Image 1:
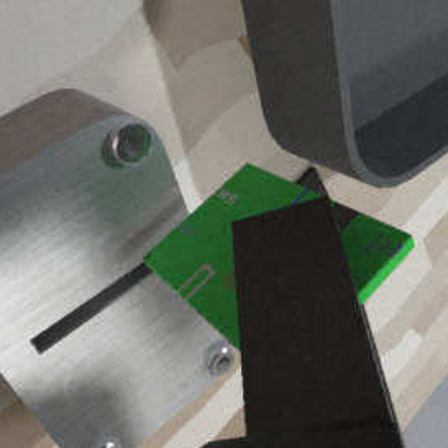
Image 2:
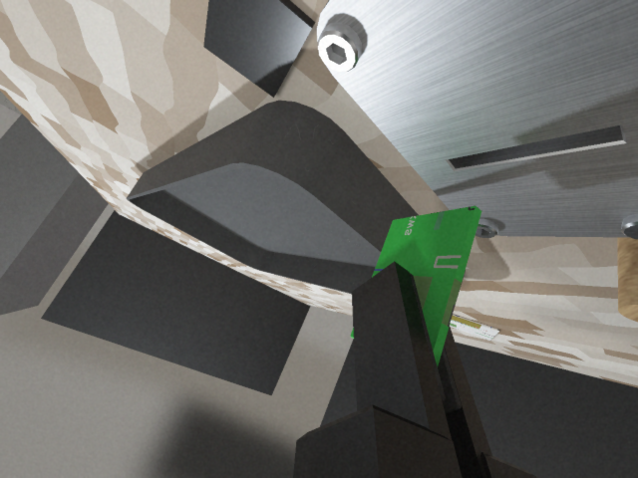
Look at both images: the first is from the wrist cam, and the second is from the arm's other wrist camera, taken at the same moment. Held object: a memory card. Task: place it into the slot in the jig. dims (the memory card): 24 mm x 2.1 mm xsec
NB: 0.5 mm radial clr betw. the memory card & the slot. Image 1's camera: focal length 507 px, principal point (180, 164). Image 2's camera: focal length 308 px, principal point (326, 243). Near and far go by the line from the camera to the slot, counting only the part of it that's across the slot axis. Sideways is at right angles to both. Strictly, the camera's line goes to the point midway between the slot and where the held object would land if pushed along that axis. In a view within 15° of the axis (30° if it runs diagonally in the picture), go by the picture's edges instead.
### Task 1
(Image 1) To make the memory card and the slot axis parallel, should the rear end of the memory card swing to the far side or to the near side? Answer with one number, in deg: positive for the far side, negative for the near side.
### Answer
+1
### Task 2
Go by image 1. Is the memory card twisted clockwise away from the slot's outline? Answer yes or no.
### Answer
No
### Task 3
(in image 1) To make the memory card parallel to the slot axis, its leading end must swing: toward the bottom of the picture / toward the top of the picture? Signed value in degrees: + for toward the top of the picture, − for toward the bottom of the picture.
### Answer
0
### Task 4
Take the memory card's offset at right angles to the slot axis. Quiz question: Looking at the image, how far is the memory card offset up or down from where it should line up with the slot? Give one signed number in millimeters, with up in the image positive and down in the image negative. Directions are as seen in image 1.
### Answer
+22 mm
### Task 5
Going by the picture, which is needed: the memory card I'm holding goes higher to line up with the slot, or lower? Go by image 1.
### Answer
lower
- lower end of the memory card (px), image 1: (198, 212)
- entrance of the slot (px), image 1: (101, 301)
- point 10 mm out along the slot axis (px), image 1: (127, 334)
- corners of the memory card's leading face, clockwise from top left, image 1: (141, 257), (246, 162), (250, 170), (147, 265)
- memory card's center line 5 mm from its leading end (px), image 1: (215, 223)
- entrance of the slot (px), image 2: (520, 153)
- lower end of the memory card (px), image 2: (431, 215)
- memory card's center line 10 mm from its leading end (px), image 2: (418, 254)
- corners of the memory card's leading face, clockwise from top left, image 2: (393, 219), (476, 204), (482, 210), (398, 223)
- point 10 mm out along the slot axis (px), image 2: (506, 202)
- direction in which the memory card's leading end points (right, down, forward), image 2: [0.38, -0.89, 0.26]
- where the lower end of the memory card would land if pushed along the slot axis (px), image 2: (438, 193)
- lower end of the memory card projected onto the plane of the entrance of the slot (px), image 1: (179, 199)
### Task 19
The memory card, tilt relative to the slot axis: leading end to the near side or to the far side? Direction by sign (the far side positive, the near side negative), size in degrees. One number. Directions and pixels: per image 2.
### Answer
-1
